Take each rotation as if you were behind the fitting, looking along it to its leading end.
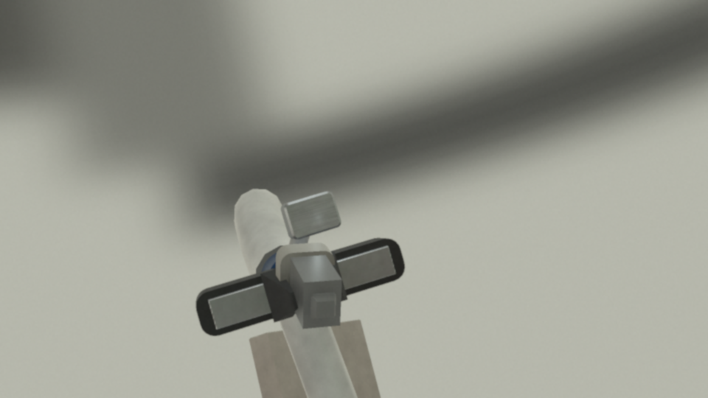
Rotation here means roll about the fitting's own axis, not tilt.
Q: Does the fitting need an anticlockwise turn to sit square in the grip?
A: No
